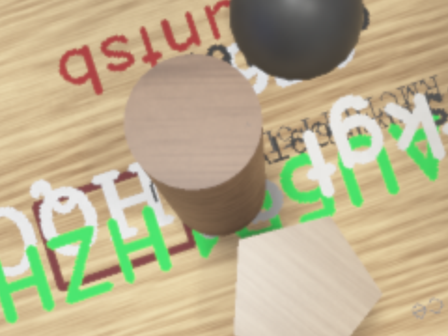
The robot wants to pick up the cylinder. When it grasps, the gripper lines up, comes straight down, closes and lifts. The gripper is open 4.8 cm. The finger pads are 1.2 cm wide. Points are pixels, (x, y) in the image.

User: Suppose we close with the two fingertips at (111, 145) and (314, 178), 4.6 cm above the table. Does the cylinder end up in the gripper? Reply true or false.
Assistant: true
